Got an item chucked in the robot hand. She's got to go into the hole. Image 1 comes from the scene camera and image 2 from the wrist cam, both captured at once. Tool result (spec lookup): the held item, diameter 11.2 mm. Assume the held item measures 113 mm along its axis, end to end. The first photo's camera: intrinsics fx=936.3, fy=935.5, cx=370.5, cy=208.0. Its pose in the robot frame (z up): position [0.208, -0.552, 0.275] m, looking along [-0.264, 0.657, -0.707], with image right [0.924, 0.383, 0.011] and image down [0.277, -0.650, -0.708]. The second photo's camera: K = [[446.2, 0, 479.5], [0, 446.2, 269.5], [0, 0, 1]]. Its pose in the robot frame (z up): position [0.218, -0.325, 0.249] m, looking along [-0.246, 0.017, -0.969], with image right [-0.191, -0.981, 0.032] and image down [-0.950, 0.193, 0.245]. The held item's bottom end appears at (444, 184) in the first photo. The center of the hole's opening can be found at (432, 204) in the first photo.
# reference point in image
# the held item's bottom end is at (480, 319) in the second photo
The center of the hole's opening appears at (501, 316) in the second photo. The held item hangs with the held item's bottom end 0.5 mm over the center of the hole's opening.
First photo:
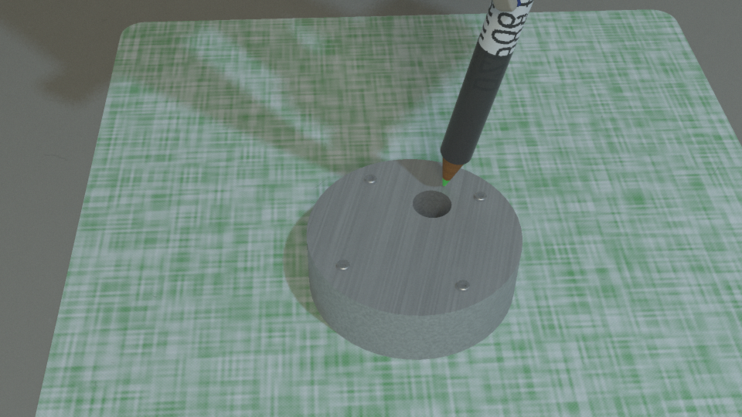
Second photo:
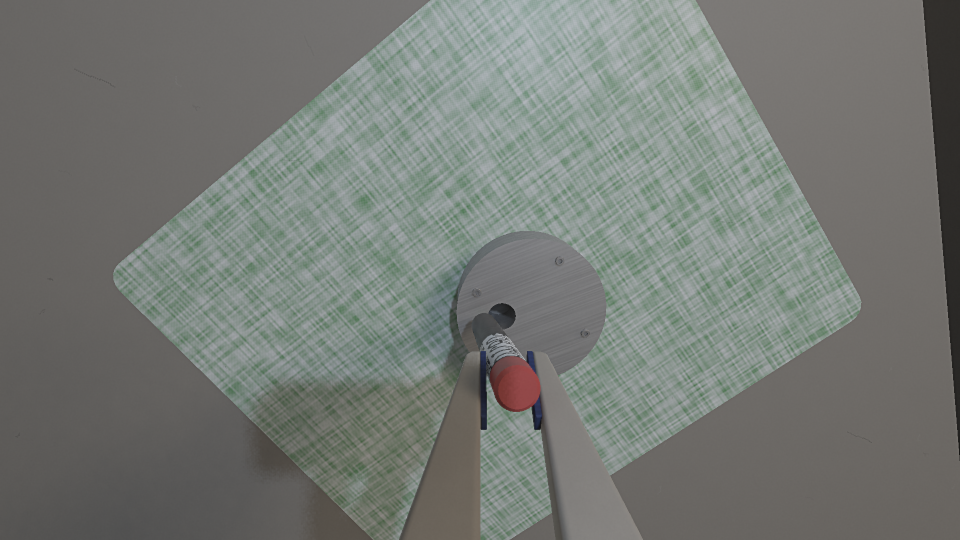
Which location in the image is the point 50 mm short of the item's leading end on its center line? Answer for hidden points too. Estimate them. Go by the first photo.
(479, 89)
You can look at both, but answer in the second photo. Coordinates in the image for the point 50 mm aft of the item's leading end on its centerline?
(491, 338)
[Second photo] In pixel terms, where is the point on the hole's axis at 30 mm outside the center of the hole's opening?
(507, 341)
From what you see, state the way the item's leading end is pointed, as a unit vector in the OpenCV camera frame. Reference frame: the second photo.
[-0.07, -0.04, 1.00]
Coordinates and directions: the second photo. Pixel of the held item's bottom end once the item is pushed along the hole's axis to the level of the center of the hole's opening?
(480, 319)
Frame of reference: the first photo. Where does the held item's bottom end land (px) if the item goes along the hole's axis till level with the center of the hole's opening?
(443, 185)
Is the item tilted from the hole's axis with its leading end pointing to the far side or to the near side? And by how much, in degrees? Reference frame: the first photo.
Far side, 8°
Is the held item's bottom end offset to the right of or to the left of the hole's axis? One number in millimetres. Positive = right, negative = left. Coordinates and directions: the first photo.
4
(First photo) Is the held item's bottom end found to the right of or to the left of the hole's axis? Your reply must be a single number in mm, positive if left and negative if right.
-4
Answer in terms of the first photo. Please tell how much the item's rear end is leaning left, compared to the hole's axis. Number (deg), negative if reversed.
-10
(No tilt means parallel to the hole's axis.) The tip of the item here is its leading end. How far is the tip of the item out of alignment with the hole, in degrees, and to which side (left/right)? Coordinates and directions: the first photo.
10 degrees, left
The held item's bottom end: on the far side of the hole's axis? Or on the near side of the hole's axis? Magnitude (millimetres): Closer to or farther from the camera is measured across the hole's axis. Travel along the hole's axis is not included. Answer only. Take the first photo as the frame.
Far side, 10 mm
